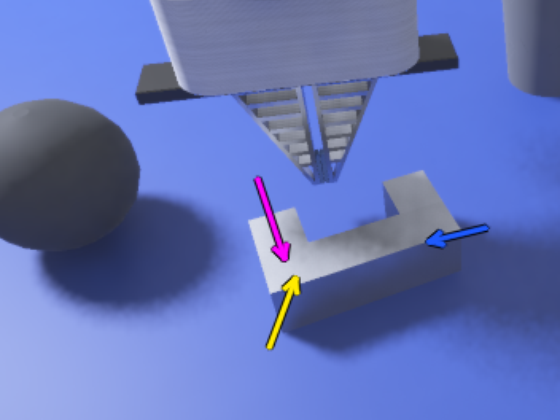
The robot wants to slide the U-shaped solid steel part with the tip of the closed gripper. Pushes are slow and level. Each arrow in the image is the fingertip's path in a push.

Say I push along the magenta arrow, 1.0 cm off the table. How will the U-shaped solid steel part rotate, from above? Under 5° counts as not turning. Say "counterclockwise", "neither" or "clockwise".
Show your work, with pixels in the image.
The push goes from (257, 179) to (284, 258).
In the image, it goes mostly down.
The center of mass is at (359, 251). Projected to the push's height, it's at (360, 256).
The push's line passes left of the center of mass.
Pushing down, left of the center of mass, turns it counterclockwise.
Answer: counterclockwise
